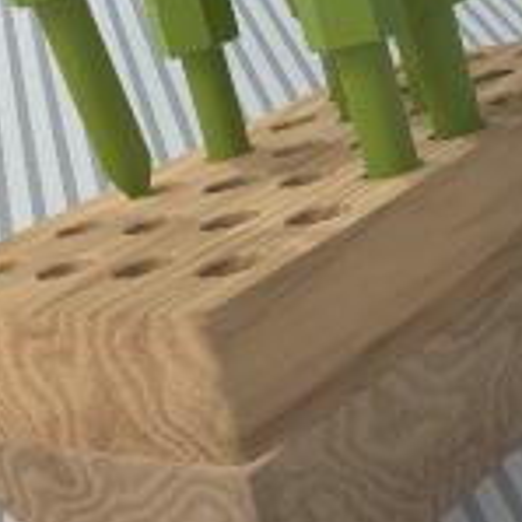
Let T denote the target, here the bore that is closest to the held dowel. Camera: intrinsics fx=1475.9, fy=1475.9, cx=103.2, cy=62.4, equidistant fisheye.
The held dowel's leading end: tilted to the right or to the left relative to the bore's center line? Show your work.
Leading end at (139, 193)
30 mm back along its center line: (81, 54)
If it were straight, that would be at (96, 46)
The difference has a component of 16.9 px to the left
At about 5.23 px/mm, that's 16.9 / 5.23 = 3.2 mm
Its tail end leans asin(3.2 / 30) = 6° that way, so its leading end points to the right
Answer: Right
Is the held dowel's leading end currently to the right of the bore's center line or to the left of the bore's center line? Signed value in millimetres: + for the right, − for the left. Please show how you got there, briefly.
Leading end at (139, 193), bore at (153, 222)
Gap along the axis ≈ 4.8 mm
Pushed straight in, it lands at (146, 217)
Its miss has a component of 5.1 px to the left
Scale that way ≈ 5.18 px/mm
Offset = 5.1 / 5.18 = 1.0 mm
Answer: -1.0
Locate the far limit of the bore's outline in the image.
(151, 216)
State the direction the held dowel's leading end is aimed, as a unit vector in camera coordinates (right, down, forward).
[0.38, 0.90, 0.21]
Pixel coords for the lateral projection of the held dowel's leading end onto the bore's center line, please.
(146, 199)
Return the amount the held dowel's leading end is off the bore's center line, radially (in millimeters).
7.0 mm
